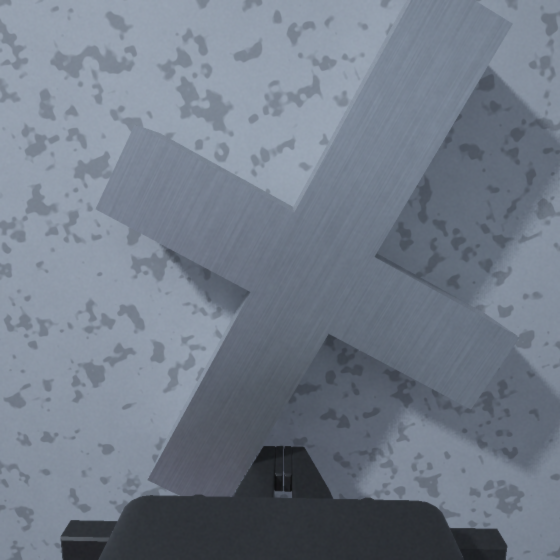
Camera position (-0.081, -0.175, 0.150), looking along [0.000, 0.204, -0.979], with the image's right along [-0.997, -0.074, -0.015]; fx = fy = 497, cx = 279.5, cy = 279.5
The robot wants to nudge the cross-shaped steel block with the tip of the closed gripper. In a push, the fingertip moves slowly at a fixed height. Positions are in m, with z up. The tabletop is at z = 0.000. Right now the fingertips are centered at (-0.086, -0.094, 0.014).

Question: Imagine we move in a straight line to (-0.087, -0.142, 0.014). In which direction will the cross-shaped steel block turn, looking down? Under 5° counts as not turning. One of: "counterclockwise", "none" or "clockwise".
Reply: clockwise

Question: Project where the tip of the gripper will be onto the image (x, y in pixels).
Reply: (301, 300)

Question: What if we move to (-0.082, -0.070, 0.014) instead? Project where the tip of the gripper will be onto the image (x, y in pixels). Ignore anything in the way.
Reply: (265, 522)

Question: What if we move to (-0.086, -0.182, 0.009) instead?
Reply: (308, 153)

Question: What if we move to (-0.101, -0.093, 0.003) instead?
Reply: (329, 441)
